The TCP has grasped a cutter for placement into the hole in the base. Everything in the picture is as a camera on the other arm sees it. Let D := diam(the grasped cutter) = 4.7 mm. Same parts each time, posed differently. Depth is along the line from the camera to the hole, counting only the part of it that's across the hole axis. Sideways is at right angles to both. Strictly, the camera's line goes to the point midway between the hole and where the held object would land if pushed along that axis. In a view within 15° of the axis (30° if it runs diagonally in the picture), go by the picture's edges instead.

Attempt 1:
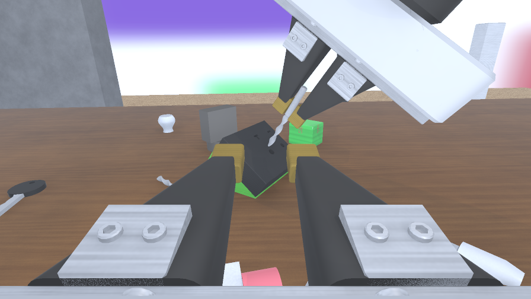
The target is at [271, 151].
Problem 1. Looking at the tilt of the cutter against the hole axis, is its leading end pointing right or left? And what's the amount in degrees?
right, 4.8°
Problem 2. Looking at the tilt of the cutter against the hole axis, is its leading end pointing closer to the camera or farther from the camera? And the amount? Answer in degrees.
closer, 0.2°
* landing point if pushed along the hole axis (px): [268, 145]
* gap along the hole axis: 1 mm

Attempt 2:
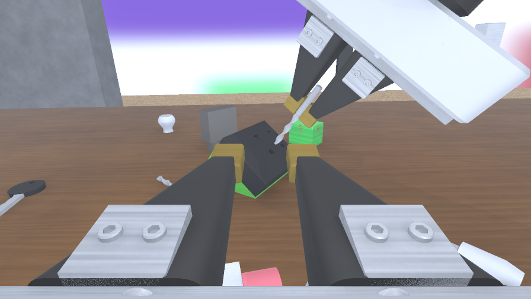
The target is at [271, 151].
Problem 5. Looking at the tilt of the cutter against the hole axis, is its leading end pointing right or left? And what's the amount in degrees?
0.0°
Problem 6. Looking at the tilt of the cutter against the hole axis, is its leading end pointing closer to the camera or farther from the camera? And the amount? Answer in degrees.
0.0°
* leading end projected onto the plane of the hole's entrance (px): [270, 150]
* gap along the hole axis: 9 mm

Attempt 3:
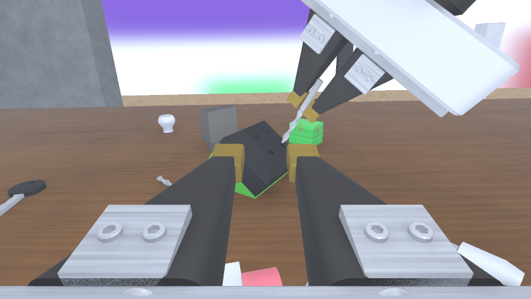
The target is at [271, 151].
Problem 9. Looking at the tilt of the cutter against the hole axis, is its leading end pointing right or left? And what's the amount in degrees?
right, 6.4°
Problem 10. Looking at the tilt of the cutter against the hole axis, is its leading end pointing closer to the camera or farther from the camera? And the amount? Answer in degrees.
closer, 5.4°
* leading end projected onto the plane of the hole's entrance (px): [277, 148]
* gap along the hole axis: 9 mm

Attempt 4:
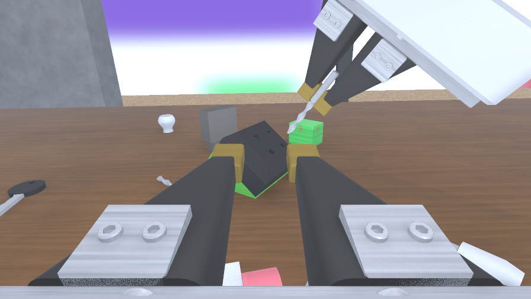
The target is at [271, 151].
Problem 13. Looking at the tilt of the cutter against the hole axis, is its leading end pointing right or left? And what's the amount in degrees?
0.0°
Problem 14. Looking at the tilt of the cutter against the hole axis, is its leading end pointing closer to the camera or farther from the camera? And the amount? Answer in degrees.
0.0°
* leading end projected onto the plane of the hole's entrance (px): [274, 150]
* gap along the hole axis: 21 mm

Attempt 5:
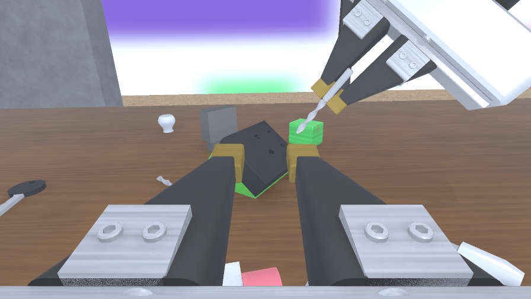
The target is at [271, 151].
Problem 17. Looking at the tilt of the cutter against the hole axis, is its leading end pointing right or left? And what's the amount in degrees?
left, 1.1°
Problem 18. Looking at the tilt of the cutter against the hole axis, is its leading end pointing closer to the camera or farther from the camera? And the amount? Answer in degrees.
closer, 5.4°
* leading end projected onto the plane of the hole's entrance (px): [278, 155]
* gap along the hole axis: 28 mm

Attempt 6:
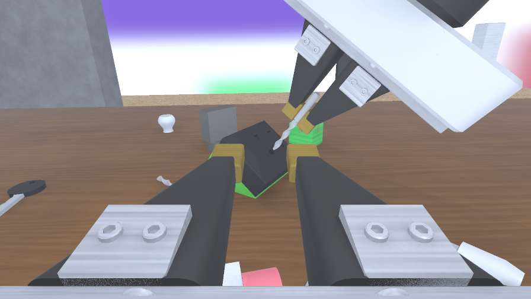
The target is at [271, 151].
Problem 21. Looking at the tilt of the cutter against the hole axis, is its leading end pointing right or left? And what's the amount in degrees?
0.0°
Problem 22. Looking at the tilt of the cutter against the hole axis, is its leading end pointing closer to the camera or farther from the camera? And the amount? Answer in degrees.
0.0°
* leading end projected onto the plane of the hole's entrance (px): [271, 151]
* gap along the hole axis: 4 mm

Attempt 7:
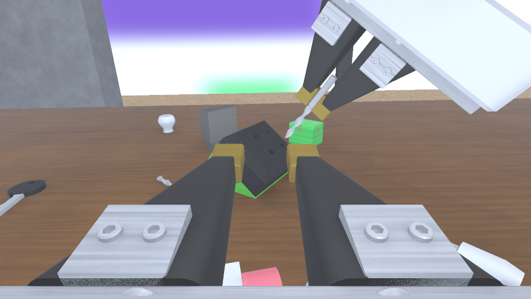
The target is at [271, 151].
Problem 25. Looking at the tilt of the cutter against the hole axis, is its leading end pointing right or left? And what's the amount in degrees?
0.0°
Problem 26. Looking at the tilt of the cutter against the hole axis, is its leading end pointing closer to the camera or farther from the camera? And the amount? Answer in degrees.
0.0°
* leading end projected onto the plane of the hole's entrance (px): [273, 153]
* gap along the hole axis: 20 mm
